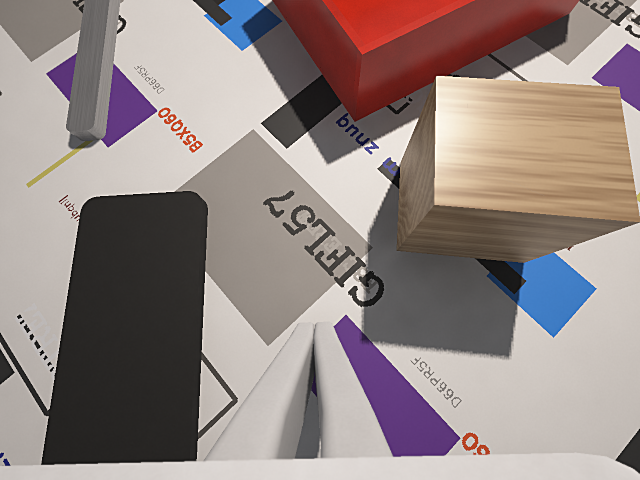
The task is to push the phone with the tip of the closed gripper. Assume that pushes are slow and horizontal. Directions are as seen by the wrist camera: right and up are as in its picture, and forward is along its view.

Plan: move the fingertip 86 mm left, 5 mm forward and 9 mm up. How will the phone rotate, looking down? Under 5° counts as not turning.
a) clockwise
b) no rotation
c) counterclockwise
b

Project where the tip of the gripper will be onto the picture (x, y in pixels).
[144, 321]

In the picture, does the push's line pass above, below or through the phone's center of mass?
Through it

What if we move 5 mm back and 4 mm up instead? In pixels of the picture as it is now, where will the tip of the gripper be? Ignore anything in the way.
[315, 337]
